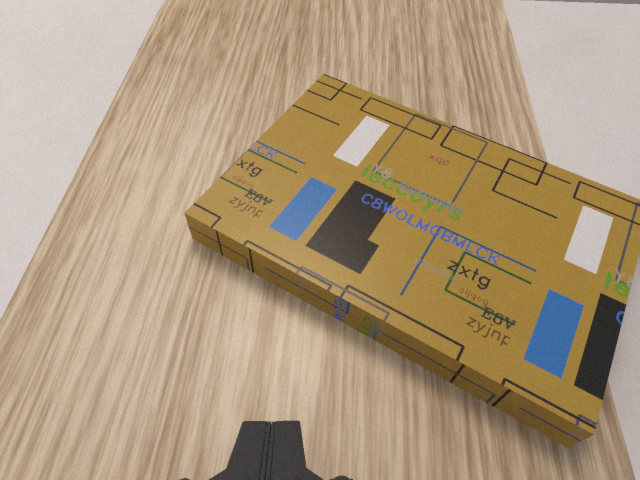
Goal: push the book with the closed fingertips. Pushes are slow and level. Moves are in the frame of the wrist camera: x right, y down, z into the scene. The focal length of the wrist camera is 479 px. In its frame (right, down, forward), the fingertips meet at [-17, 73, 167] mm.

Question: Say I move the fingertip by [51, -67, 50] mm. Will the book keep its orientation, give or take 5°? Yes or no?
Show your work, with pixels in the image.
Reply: The push goes from [271, 450] to [395, 255].
In the image, it goes mostly up.
The center of mass is at [420, 221]. Projected to the push's height, it's at [422, 214].
The push's line passes through the center of mass.
Pushing up, through the center of mass, slides it with almost no turn.
Answer: Yes
